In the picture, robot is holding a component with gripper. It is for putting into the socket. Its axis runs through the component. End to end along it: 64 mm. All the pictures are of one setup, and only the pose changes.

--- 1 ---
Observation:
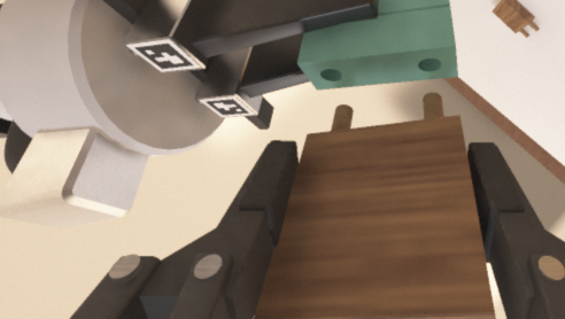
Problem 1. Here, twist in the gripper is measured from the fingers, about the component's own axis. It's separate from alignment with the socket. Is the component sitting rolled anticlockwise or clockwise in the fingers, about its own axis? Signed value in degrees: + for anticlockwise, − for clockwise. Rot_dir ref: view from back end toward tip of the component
14
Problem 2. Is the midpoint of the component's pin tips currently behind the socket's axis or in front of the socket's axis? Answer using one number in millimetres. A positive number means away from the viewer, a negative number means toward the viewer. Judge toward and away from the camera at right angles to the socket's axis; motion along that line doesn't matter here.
18.3
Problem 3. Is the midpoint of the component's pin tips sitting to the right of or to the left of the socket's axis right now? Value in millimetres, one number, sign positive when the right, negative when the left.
2.9
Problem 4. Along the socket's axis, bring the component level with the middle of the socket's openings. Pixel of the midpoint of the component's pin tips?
(387, 98)
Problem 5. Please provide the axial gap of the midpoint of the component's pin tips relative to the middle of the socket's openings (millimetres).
2.2

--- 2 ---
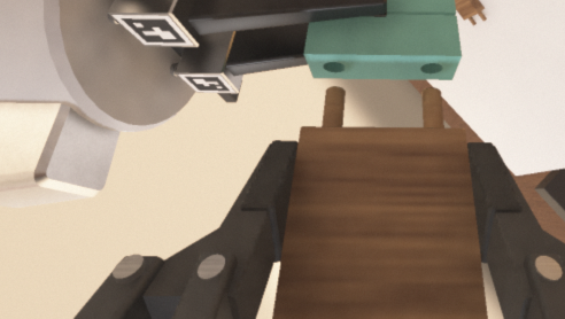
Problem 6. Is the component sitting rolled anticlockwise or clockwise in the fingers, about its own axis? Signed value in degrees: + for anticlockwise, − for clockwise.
0
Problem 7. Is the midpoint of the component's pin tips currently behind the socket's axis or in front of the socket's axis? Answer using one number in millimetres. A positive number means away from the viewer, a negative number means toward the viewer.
6.1
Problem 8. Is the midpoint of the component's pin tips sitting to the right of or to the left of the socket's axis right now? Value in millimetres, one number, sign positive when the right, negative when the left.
0.3
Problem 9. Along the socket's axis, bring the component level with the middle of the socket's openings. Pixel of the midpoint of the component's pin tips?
(383, 76)
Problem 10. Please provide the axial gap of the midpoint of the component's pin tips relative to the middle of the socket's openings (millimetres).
5.2

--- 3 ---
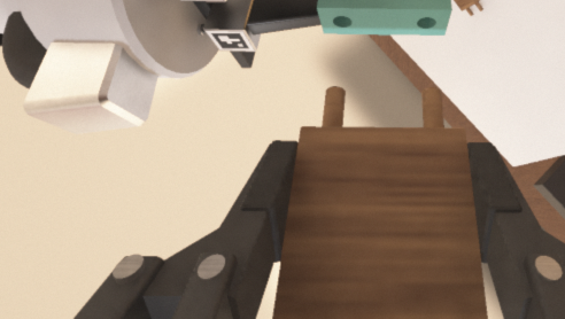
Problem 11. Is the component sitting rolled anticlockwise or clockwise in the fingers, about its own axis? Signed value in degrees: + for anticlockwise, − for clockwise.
0
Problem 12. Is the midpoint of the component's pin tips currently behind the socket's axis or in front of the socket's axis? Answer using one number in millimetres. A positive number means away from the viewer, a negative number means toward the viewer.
0.0
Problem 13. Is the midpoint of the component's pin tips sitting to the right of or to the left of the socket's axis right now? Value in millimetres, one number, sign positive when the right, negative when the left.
0.0
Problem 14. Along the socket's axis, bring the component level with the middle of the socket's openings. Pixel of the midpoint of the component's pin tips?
(384, 22)
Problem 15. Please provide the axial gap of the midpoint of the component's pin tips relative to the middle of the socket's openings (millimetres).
28.3

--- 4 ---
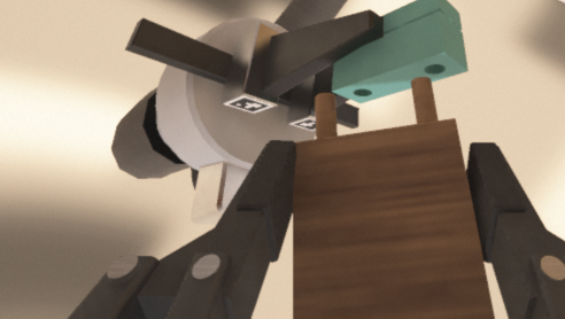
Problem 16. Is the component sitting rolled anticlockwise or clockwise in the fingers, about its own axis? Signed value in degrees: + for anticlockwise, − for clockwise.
11
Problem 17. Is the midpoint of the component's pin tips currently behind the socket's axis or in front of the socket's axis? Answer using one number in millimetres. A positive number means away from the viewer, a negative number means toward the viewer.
-9.9
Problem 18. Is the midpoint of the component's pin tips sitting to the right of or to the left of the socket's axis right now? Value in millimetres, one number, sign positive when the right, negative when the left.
-8.4
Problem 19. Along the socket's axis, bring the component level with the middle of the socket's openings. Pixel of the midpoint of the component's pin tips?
(372, 69)
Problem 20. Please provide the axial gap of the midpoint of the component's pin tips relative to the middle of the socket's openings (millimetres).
6.5

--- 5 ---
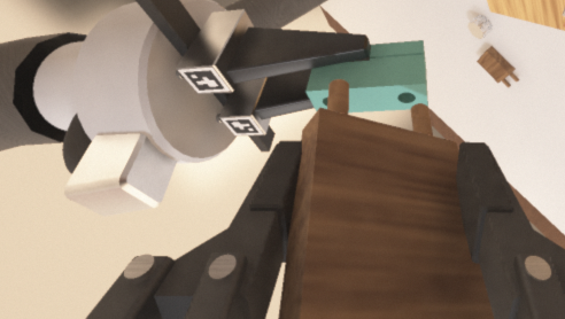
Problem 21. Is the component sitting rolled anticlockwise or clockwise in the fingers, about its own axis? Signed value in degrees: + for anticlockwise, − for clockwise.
-30
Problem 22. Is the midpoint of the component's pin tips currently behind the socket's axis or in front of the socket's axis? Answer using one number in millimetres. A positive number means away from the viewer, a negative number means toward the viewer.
-20.4
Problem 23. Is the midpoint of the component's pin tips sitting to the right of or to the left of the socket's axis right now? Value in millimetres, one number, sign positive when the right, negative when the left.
4.9
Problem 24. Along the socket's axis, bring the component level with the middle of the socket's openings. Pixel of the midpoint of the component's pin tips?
(383, 69)
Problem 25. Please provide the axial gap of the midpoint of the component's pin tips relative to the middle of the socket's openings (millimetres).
12.7

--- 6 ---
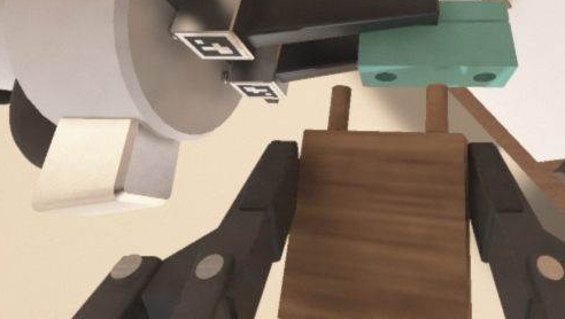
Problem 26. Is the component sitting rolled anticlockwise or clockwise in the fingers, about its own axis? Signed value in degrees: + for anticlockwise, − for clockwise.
18
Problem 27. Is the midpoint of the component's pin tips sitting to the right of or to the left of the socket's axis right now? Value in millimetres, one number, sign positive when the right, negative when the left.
-15.5
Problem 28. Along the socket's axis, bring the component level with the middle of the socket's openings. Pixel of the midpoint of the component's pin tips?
(387, 77)
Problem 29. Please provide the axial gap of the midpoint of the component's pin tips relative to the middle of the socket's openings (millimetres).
3.2

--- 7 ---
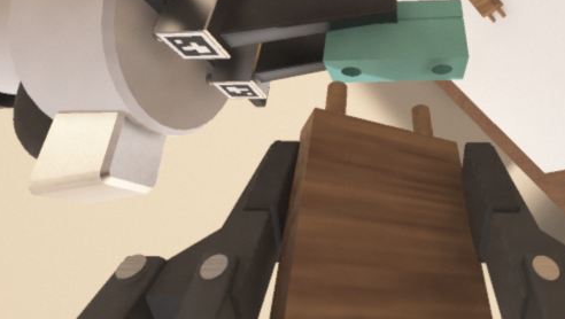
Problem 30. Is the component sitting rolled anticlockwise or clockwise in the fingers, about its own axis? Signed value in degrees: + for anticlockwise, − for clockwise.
-26
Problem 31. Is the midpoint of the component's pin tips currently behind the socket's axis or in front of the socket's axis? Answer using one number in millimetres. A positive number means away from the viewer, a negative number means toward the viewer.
3.9
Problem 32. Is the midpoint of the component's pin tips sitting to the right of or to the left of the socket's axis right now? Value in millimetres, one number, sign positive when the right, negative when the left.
-5.5
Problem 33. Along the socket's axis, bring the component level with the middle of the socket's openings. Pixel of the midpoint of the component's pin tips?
(381, 75)
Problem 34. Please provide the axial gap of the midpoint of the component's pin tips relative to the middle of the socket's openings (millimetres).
8.7

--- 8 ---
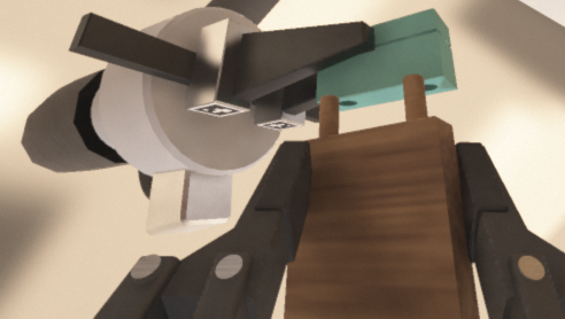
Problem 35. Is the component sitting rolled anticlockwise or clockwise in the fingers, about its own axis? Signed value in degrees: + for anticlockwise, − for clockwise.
30
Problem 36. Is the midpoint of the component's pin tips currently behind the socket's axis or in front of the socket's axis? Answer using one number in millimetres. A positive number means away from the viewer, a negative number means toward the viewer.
-11.2
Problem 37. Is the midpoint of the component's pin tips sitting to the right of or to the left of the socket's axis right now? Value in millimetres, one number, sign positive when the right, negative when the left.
-5.7
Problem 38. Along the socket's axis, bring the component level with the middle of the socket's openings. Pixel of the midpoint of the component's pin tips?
(368, 86)
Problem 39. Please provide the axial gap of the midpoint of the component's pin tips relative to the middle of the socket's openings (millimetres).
0.4
